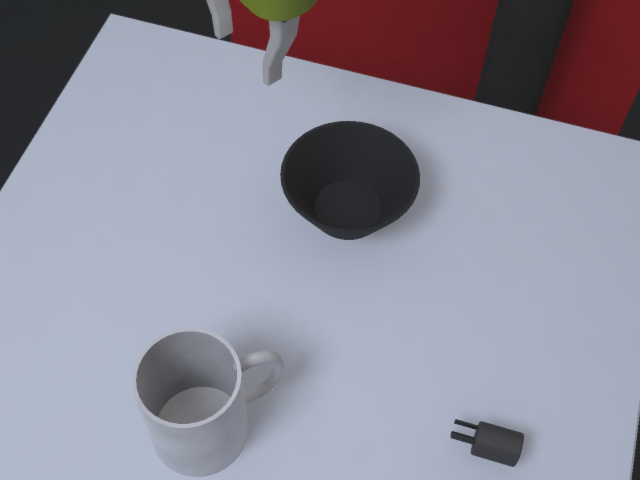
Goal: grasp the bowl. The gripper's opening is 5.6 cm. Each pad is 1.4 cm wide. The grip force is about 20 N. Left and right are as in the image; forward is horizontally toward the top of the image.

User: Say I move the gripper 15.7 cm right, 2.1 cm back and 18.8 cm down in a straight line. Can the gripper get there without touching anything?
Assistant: No.
